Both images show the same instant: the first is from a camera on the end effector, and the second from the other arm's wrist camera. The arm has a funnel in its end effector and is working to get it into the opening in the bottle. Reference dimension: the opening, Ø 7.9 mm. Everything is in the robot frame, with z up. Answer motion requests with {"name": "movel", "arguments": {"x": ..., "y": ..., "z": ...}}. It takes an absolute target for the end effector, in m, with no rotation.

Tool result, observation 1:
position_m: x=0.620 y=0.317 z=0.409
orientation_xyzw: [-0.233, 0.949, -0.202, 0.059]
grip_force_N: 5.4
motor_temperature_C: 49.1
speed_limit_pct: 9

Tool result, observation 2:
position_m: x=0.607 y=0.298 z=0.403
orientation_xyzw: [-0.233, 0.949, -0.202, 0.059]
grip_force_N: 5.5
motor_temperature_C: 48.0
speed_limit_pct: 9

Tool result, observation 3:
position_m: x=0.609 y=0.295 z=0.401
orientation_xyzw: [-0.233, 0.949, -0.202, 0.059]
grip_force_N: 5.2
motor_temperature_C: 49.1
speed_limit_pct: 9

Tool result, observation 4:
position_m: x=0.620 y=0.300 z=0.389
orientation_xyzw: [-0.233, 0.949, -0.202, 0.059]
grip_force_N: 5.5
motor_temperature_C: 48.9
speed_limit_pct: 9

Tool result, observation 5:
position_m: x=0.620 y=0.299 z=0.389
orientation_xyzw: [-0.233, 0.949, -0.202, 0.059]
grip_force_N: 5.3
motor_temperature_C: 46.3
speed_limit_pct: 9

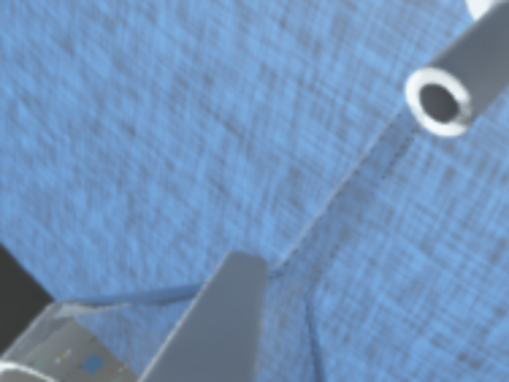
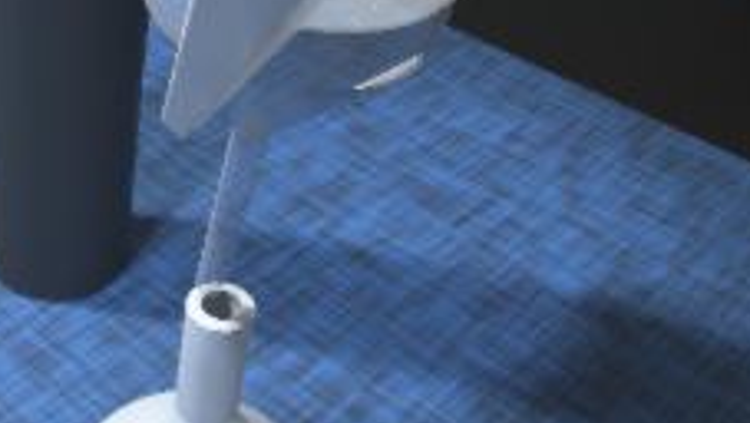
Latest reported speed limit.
9%
